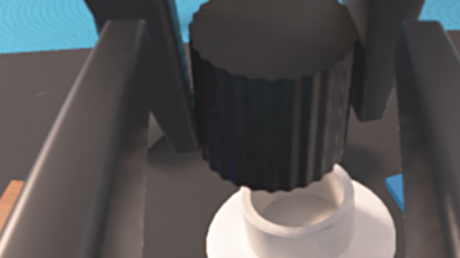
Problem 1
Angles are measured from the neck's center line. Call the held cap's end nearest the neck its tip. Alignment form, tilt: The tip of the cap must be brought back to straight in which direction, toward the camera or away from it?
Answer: The tip must be brought back 5° toward the camera.

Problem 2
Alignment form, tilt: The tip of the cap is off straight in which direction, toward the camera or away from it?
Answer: The tip is off straight by 5° away from the camera.

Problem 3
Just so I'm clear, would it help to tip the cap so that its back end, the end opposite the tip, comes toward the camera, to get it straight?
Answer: No

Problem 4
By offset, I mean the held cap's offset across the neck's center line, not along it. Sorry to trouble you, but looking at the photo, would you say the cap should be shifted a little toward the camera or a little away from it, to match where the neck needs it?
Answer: toward

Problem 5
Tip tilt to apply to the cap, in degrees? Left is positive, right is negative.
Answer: -5°

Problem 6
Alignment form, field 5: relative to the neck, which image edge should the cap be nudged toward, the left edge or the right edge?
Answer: Right edge
